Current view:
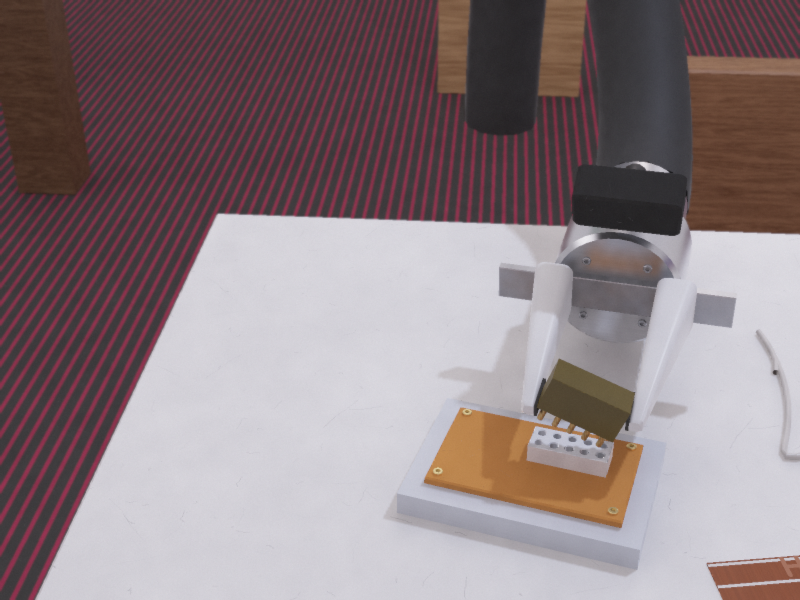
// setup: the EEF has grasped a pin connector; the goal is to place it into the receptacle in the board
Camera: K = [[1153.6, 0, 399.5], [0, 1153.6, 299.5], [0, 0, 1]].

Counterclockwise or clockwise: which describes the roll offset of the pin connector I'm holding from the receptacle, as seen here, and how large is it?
Counterclockwise, 2°.

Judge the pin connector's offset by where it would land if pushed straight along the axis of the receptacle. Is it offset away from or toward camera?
Toward

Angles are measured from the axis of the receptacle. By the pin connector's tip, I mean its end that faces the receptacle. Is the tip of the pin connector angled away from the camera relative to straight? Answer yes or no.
yes

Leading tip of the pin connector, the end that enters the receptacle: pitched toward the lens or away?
Away

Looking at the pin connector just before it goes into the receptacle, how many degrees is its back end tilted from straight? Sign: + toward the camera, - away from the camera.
+5°

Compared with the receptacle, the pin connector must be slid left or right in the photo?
Right

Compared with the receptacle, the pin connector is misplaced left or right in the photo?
Left

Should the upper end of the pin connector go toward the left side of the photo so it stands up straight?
Yes
